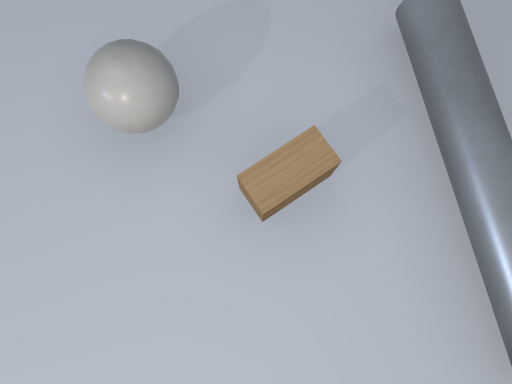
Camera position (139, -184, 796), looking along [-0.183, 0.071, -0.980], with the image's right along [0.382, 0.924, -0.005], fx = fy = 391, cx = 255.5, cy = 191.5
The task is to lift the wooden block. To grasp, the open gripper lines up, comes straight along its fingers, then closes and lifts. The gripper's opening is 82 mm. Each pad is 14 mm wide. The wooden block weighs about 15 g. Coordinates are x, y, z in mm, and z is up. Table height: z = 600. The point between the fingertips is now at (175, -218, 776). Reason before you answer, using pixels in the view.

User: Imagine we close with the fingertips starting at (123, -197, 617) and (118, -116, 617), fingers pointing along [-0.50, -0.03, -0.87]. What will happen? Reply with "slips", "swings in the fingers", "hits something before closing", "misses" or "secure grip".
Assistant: Open fingertips: (215, 247) and (374, 171)
Their height above the table: 17 mm
Way in: clear.
The fingers overlap it by 6 mm from their tips.
They meet a corner or a slope.
That's too steep for friction to hold.
Answer: slips
